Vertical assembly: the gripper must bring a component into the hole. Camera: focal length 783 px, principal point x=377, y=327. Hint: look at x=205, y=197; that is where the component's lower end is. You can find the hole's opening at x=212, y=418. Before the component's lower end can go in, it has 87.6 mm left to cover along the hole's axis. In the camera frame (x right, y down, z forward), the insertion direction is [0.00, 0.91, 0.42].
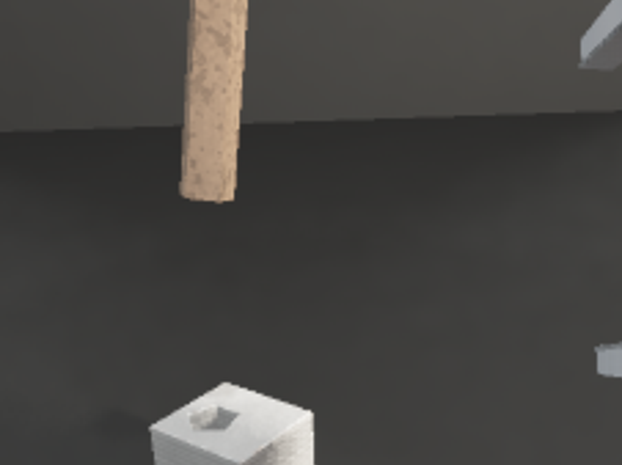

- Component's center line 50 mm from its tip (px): x=214, y=56
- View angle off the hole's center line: 60°
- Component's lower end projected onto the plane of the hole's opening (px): x=225, y=402
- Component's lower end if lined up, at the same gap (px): x=190, y=206
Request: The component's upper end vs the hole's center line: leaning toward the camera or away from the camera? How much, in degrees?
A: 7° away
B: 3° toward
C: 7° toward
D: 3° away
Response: A
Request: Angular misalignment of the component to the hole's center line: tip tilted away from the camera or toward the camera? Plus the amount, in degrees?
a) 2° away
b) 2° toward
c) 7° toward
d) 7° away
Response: c
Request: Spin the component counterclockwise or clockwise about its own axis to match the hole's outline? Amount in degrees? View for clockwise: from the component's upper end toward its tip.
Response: 0°
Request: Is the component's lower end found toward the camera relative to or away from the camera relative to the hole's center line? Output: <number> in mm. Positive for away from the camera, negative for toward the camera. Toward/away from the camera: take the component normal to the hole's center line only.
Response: +12
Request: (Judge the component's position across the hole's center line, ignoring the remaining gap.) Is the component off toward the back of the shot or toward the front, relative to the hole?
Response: Toward the back
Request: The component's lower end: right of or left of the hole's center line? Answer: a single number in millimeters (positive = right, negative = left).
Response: +6
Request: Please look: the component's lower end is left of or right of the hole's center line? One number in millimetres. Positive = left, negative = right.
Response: -6
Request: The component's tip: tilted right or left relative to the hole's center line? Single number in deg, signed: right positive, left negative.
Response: -9
